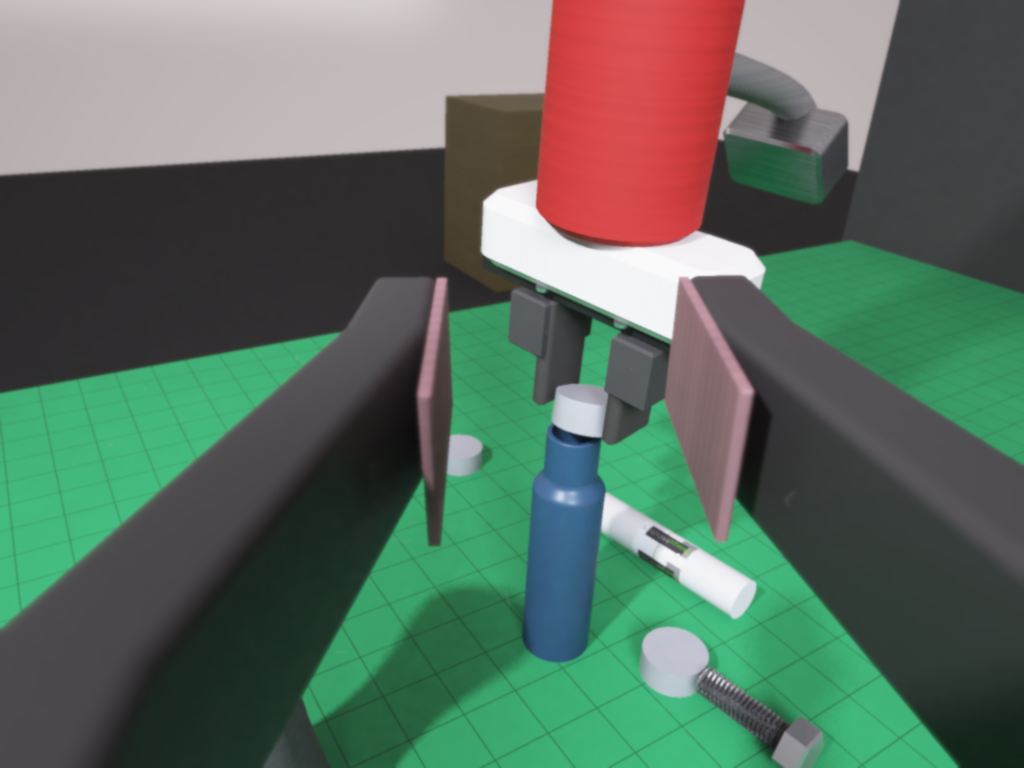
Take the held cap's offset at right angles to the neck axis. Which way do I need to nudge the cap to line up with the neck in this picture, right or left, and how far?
Left, 5 mm
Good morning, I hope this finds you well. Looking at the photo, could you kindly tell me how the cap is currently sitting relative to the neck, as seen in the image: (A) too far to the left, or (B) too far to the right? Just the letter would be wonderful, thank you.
B
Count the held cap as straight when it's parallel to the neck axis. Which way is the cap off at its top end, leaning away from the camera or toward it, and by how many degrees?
Away from the camera, 12°
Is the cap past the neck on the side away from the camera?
No
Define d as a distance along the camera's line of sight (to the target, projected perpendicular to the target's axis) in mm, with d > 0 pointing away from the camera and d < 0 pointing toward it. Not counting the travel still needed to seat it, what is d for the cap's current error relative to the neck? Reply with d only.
-2
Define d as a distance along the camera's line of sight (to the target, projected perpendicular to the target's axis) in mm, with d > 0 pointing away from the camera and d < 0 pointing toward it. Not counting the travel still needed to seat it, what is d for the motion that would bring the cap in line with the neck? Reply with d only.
2
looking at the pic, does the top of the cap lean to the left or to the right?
right
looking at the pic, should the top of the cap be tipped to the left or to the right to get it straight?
left
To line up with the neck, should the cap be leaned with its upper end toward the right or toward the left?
Its upper end should be leaned toward the left.
